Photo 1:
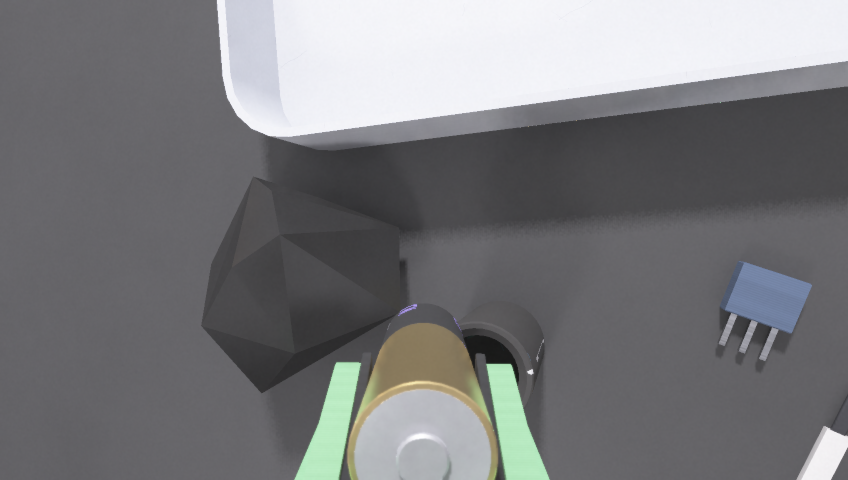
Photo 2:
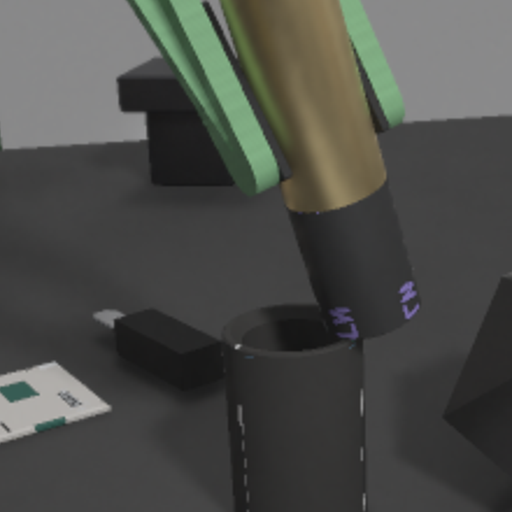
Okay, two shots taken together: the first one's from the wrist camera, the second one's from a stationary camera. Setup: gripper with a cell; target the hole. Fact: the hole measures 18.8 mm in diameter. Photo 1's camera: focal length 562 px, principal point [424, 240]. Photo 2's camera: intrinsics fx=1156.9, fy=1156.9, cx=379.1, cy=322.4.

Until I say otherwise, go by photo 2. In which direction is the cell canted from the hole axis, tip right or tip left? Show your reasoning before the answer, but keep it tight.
Tip at [372, 313]
50 mm back along its center line: [295, 53]
If it were straight, that would be at [366, 34]
The difference has a component of 72.3 px left
At about 6.08 px/mm, that's 72.3 / 6.08 = 11.9 mm
Its rear end leans asin(11.9 / 50) = 14° that way, so its tip points right
Answer: Right
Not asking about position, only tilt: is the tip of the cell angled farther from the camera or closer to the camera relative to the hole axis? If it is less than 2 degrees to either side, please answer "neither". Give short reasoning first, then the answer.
If it were straight, the cell would be seen about 69° from end-on
It's seen about 62° from end-on
Its rear end leans 69 - 62 = 7° closer to the camera, so its tip points farther from the camera
Answer: Farther
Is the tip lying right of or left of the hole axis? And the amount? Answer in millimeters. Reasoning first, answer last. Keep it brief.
Tip at [372, 313], hole at [292, 327]
Gap along the axis ≈ 2.4 mm
Pushed straight in, it lands at [373, 325]
Its miss has a component of 80.7 px right
Scale that way ≈ 5.45 px/mm
Offset = 80.7 / 5.45 = 14.8 mm
Answer: 14.8 mm right
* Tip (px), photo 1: [423, 341]
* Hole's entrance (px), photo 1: [477, 376]
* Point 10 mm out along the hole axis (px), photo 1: [469, 388]
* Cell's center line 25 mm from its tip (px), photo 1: [423, 369]
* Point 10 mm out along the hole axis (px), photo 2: [289, 276]
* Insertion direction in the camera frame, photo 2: [0.02, 0.93, 0.37]
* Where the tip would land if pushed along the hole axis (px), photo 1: [426, 339]
